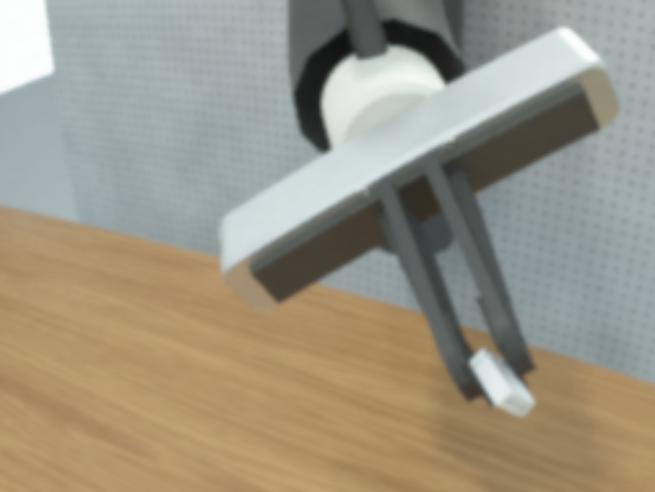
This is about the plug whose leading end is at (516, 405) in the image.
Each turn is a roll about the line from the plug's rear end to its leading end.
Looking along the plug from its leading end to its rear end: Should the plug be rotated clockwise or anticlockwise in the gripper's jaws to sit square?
clockwise
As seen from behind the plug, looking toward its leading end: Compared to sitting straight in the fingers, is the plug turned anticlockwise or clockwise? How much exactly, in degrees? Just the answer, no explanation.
clockwise, 17.1°
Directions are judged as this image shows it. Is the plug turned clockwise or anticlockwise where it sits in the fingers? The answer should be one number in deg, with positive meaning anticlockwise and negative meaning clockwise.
17.1
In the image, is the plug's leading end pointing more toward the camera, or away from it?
toward
